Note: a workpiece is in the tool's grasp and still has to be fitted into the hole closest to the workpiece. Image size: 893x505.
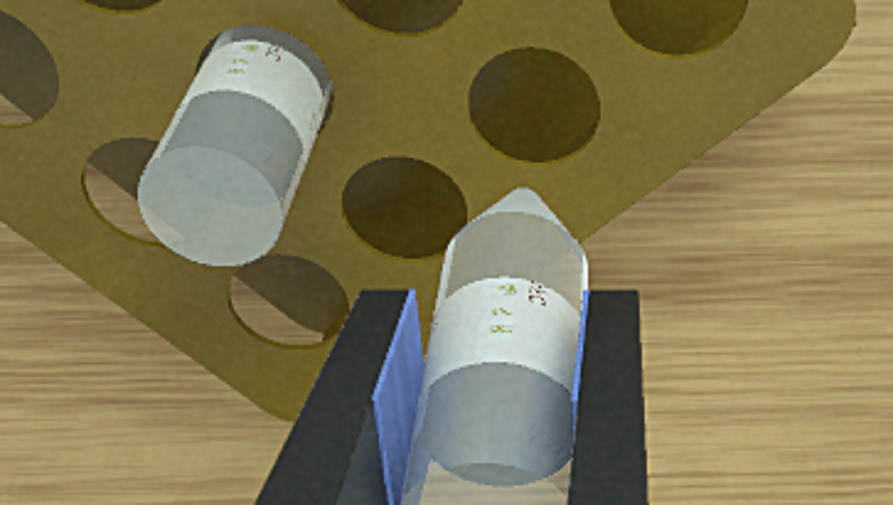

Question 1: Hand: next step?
It's lined up and straight, so guide it straight in.
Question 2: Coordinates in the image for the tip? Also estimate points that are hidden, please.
[523, 202]
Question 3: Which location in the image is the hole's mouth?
[534, 109]
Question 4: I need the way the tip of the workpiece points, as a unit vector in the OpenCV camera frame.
[-0.03, -0.64, 0.77]
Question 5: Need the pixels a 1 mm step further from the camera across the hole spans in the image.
5.2
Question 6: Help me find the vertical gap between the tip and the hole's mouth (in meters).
0.0302 m
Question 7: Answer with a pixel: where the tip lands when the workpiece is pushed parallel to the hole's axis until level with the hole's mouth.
[534, 107]
